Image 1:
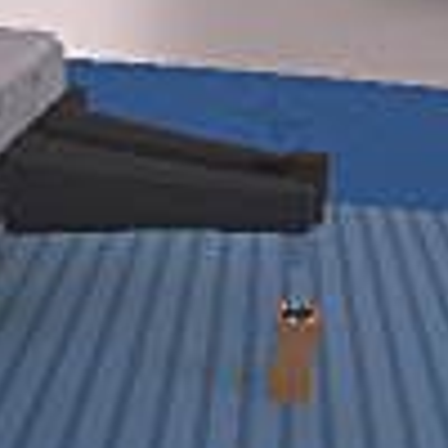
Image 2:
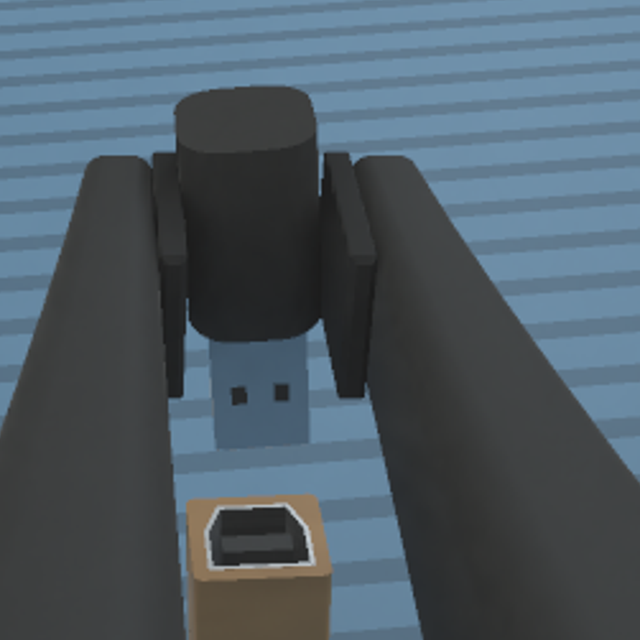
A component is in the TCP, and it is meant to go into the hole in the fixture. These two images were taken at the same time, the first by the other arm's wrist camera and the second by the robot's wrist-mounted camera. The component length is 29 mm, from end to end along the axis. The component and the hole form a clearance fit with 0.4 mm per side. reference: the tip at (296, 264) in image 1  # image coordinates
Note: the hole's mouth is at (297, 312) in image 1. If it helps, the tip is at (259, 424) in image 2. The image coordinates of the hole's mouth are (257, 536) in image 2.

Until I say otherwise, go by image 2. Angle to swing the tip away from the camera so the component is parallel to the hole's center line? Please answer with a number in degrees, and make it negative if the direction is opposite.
0
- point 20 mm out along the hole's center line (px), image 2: (259, 353)
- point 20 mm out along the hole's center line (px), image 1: (305, 242)
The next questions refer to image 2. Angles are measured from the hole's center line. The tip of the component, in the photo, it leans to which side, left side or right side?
right
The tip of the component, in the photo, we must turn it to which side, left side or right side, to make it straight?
left
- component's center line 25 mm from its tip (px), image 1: (306, 172)
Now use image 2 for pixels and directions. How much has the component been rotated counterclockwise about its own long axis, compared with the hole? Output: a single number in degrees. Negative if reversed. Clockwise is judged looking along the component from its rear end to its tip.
-1
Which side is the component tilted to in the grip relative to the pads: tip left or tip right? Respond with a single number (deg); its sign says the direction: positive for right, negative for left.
5
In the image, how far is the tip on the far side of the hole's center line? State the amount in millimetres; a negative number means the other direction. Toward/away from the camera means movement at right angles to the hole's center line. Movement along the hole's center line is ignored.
-2
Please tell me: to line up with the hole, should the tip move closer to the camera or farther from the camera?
farther
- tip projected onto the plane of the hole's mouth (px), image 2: (257, 547)
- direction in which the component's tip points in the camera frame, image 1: [-0.06, 0.96, 0.29]
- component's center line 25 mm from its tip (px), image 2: (246, 168)
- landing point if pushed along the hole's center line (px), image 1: (291, 312)
